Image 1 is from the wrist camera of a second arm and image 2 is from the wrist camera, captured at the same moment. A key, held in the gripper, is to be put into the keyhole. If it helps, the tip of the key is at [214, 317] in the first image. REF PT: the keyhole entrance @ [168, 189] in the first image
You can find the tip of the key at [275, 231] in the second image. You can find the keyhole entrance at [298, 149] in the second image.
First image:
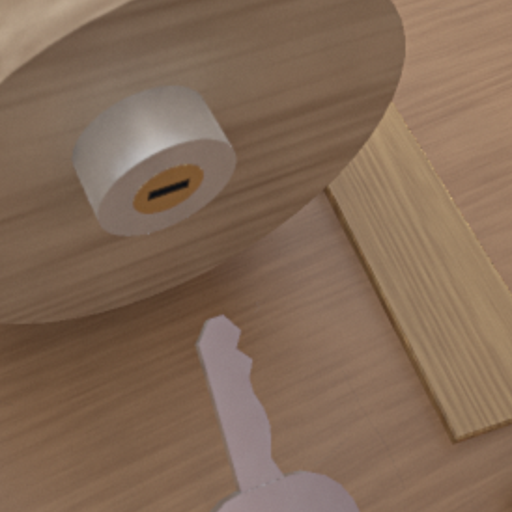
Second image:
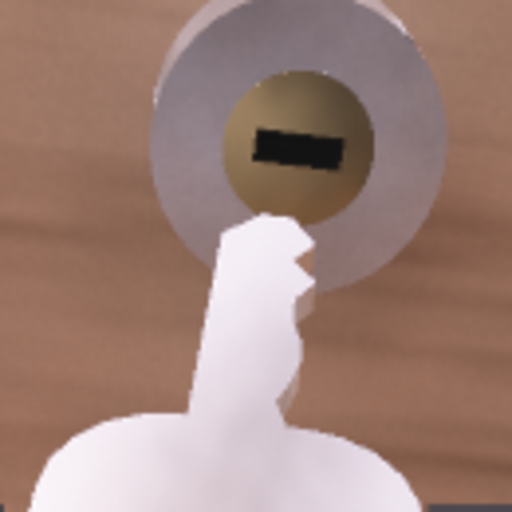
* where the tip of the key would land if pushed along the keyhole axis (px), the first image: [153, 198]
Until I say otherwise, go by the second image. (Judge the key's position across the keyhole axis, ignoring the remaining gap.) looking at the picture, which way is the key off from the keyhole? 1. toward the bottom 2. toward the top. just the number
1
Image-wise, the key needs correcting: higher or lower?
Higher
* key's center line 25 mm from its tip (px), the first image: [264, 488]
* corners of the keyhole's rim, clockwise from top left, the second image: [256, 127], [345, 138], [339, 171], [252, 161]
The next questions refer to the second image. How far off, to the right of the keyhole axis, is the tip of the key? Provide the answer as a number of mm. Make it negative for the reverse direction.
-3.0
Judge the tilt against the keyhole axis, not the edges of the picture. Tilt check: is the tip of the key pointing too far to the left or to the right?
right
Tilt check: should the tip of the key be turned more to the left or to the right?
left
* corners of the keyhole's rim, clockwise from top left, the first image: [148, 191], [190, 177], [188, 187], [147, 201]
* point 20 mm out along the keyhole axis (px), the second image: [311, 207]
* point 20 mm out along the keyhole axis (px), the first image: [220, 287]
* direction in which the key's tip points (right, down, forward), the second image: [0.12, -0.76, 0.64]
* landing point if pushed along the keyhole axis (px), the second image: [265, 159]
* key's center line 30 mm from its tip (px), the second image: [232, 500]
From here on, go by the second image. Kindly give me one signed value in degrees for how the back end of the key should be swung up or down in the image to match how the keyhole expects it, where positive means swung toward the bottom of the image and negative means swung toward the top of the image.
-20°
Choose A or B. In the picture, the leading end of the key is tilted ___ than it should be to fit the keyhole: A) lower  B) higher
B
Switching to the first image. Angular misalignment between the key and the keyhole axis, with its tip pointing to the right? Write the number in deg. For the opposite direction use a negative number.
+11
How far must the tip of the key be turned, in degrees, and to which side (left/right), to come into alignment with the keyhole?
11 degrees, left
